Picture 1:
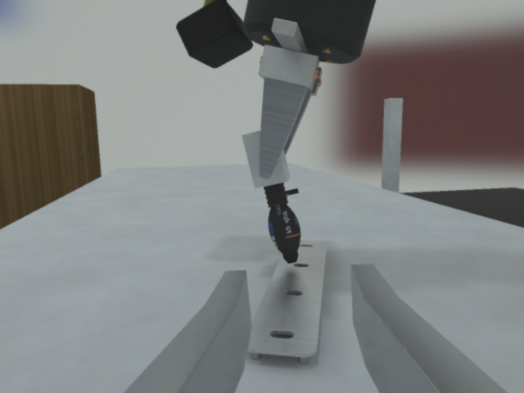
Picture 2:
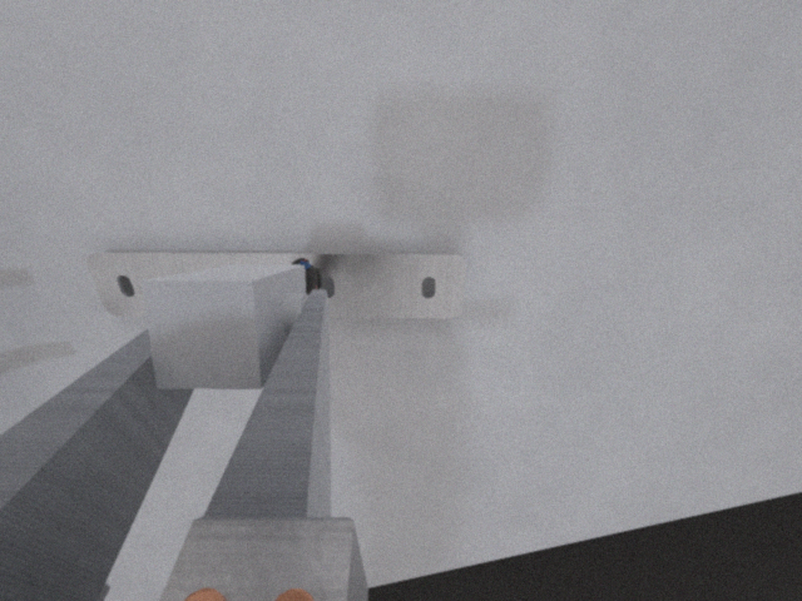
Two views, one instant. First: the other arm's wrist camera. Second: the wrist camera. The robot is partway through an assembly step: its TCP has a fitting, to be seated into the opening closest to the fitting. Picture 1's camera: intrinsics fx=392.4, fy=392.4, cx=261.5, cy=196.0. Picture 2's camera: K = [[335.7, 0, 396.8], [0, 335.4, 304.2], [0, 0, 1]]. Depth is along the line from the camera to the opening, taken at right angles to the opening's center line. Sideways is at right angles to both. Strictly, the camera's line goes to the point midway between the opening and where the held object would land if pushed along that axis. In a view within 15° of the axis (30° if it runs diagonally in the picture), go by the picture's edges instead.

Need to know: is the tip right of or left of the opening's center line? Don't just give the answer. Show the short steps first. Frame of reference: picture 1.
Tip at [292, 262], opening at [301, 265]
Gap along the axis ≈ 3.2 mm
Pushed straight in, it lands at [292, 266]
Its miss has a component of 8.8 px left
Scale that way ≈ 1.51 px/mm
Offset = 8.8 / 1.51 = 5.8 mm
Answer: left
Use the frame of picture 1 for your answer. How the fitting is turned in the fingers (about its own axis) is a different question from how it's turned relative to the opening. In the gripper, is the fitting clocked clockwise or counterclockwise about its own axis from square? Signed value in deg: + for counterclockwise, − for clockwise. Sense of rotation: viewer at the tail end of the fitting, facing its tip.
0
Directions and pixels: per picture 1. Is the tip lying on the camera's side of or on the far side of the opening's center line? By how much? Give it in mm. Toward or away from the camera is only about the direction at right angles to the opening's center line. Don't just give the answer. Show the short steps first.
Picture 1: tip at [292, 262], opening at [301, 265]
Picture 2: tip at [316, 278], opening at [327, 287]
Let g be the gap along the axis, d the offset away from picture 1's camera, and s the offset to the right in picture 1
s ≈ -5.9 mm
In picture 1 it looks 1.9 mm out along the axis: 0.94 g + 0.33 d = 1.9
In picture 2 it looks -6.0 mm across the axis (right is positive): 0.82 d + 0.58 s = -6.0
Solving: g = 3.1 mm, d = -3.1 mm
Answer: camera's side, 3.1 mm
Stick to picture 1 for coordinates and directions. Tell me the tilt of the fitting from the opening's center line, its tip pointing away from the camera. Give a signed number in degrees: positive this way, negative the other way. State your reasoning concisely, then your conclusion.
If it were straight, the fitting would be seen about 71° from end-on
It's seen about 73° from end-on
Its tail end leans 73 - 71 = 2° away from the camera, so its tip points towards the camera
Answer: -2
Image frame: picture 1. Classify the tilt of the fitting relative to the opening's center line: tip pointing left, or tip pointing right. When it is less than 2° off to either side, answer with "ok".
right
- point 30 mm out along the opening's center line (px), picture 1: [301, 221]
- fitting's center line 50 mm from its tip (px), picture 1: [274, 189]
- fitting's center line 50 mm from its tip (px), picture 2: [276, 298]
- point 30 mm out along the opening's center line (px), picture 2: [312, 316]
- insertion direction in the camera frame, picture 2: [0.00, -0.42, 0.91]
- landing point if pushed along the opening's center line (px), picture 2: [318, 275]
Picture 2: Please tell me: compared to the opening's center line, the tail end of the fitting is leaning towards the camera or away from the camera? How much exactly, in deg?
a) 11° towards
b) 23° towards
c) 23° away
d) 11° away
a
